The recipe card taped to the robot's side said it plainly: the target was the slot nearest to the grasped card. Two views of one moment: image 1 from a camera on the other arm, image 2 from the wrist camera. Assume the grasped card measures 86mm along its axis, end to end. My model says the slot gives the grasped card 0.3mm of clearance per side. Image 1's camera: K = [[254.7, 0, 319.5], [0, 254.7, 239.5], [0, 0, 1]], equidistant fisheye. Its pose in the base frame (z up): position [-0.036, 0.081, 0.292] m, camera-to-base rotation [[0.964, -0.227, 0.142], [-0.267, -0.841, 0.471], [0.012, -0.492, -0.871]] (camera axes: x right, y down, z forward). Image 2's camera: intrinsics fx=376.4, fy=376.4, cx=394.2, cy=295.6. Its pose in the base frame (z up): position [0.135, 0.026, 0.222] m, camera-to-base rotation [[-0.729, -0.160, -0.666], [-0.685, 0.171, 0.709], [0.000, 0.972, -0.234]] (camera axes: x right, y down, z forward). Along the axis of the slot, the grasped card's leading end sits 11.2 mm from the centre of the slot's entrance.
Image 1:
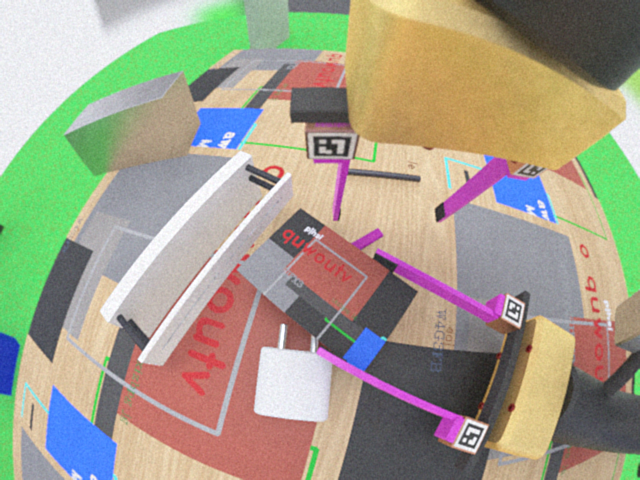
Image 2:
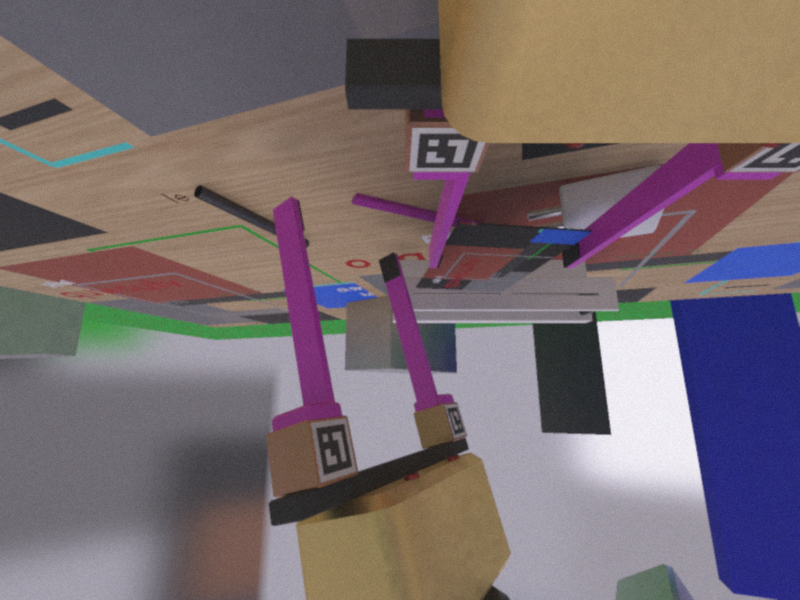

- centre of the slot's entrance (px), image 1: [255, 228]
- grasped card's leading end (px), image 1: [269, 237]
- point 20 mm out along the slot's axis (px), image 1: [281, 243]
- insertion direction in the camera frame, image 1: [-0.85, -0.46, 0.25]
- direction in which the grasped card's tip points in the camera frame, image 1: [-0.78, -0.57, 0.28]
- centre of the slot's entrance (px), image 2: [457, 294]
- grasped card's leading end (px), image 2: [460, 289]
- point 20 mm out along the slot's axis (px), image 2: [462, 285]
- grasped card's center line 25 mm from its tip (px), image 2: [474, 276]
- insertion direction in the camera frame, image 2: [0.00, 0.23, 0.97]
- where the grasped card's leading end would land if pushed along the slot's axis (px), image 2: [457, 293]
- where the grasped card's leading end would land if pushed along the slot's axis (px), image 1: [255, 228]
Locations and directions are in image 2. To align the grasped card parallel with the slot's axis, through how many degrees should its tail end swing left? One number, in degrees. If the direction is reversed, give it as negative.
+7.7
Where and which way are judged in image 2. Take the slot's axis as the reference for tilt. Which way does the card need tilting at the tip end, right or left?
Right
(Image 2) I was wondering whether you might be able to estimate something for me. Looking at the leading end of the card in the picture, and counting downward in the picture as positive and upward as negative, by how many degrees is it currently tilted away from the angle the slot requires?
+1.6°
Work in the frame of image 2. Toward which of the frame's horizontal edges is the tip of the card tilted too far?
Toward the bottom edge
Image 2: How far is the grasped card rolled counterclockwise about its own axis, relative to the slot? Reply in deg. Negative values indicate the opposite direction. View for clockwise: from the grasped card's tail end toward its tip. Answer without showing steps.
0.0
